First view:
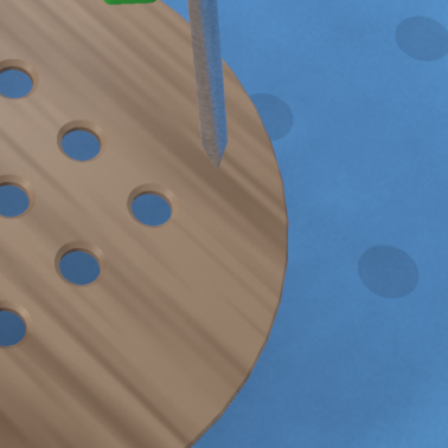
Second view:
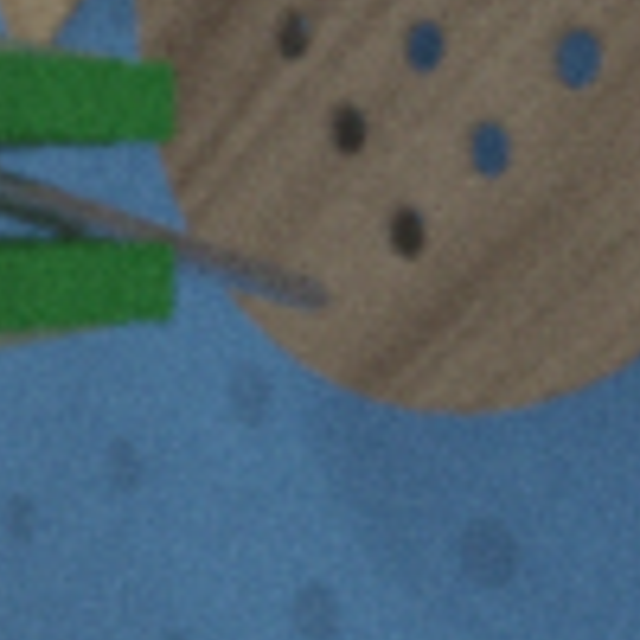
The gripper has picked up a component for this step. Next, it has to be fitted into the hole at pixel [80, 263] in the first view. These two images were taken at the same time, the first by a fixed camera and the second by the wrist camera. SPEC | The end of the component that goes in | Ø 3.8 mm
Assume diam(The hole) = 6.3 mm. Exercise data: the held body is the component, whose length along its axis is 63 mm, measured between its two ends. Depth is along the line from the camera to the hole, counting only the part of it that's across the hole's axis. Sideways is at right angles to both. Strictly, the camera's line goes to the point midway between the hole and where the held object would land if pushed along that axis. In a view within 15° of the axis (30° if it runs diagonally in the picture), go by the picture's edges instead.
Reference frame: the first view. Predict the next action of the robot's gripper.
Tilt the component's back end 17 degrees right and 8 degrees toward the camera, pivoting on its leading end. Move the component 14.4 mm left and 16.1 mm toward the camera. Then push it straight in.
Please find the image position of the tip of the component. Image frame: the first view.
(216, 167)
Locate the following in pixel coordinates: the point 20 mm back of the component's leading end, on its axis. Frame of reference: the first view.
(208, 66)
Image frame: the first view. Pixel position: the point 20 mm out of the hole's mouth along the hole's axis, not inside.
(98, 196)
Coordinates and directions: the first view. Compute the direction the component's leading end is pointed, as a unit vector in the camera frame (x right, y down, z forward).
[0.23, 0.64, 0.74]
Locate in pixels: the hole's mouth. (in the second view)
(343, 131)
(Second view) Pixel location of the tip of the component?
(333, 302)
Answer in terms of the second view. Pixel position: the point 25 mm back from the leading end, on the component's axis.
(212, 262)
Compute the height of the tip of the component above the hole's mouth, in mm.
11.1 mm
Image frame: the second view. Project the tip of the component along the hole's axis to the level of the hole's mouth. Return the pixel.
(398, 297)
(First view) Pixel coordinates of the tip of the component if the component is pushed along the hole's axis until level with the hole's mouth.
(201, 205)
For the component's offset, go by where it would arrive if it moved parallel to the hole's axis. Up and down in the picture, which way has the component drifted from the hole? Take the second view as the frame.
Down
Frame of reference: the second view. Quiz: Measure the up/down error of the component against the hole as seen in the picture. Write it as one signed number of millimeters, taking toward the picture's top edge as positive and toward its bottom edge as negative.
-19.8 mm
